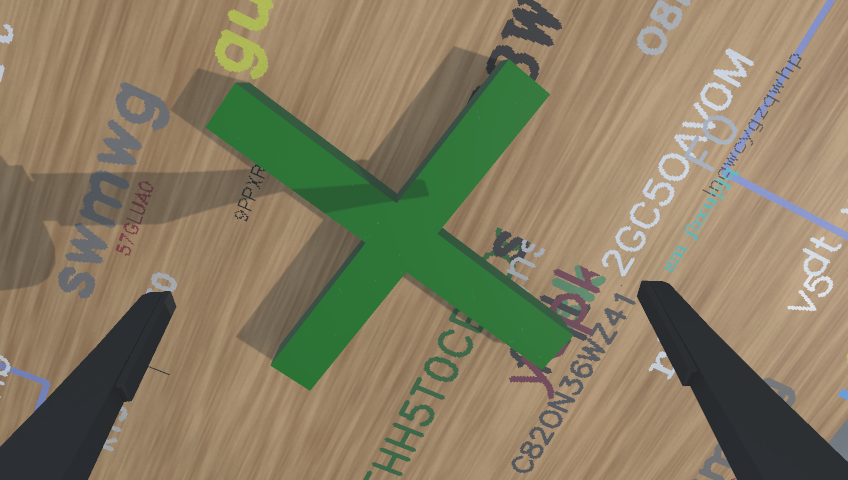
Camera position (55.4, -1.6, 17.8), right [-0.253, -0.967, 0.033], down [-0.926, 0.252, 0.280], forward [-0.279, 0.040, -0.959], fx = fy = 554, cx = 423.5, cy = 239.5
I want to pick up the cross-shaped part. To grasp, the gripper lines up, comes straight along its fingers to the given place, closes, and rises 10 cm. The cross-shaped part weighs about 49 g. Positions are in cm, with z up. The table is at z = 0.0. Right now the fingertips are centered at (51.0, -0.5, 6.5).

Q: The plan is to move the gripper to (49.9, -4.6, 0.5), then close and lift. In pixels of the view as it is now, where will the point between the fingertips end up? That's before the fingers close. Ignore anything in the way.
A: (539, 223)

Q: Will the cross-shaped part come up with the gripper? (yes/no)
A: no

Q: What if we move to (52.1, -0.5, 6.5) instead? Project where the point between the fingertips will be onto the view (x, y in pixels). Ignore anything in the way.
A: (395, 243)

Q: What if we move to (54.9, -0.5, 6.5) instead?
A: (358, 118)

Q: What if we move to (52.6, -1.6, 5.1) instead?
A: (436, 199)

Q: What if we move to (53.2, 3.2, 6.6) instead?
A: (211, 242)
